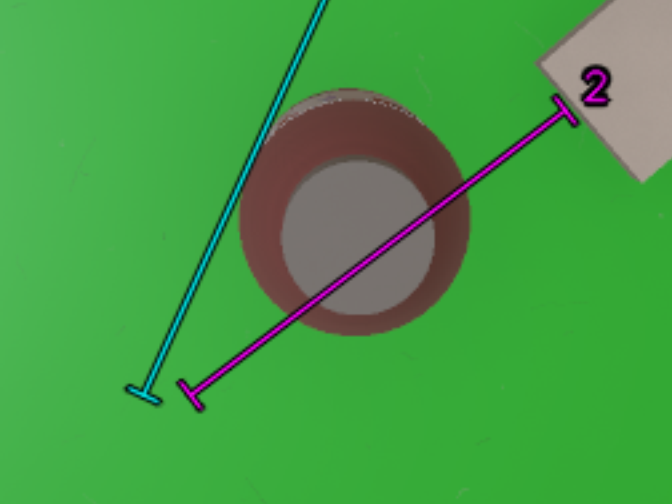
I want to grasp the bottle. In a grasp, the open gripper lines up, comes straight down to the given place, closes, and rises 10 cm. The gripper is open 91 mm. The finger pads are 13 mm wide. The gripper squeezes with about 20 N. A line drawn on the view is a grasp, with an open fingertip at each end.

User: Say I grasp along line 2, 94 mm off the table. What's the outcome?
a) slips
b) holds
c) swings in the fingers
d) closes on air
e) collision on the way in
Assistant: b
